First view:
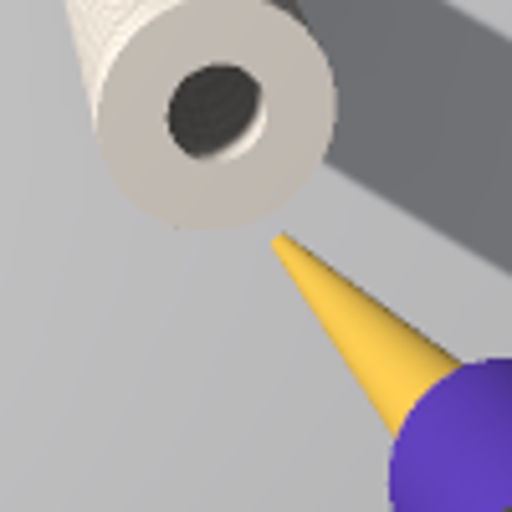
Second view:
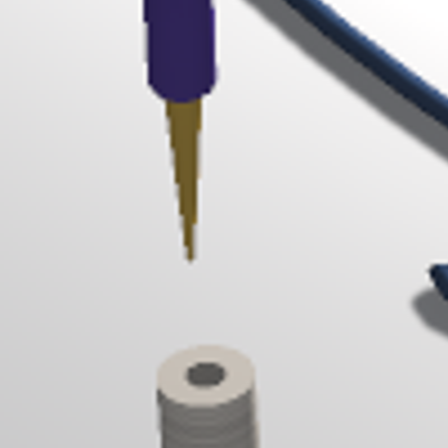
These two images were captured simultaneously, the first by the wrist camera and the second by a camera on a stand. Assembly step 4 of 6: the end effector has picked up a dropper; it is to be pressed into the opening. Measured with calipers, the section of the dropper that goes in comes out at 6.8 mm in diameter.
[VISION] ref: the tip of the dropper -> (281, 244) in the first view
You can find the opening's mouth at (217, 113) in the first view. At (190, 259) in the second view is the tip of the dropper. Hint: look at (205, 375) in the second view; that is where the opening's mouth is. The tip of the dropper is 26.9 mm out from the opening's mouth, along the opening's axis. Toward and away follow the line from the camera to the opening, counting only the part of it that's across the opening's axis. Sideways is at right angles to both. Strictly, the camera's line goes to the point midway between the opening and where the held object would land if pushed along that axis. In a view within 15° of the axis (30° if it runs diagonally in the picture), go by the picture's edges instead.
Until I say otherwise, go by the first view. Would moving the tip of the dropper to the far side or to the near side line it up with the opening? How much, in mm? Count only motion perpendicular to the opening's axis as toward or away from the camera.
near side, 1.4 mm
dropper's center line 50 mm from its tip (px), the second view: (180, 42)
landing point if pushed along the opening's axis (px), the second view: (199, 379)
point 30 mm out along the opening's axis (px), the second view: (195, 240)
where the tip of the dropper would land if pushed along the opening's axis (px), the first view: (235, 125)

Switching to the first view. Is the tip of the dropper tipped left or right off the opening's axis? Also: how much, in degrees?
left, 8°

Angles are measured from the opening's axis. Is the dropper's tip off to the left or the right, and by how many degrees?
The left, 8°
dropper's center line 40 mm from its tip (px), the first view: (478, 453)
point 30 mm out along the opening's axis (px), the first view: (268, 246)
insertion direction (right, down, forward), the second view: [-0.02, 0.81, 0.59]
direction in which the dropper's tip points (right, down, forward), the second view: [-0.06, 0.72, 0.69]
